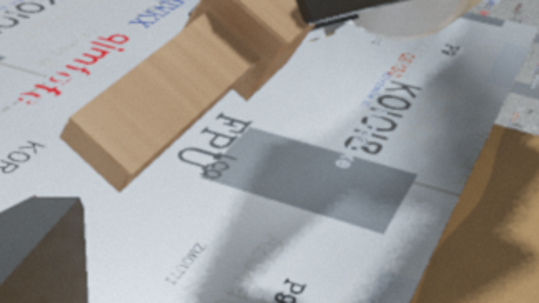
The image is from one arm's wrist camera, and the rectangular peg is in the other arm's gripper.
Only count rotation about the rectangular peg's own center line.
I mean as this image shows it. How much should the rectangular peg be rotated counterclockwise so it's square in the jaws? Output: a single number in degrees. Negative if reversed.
-29
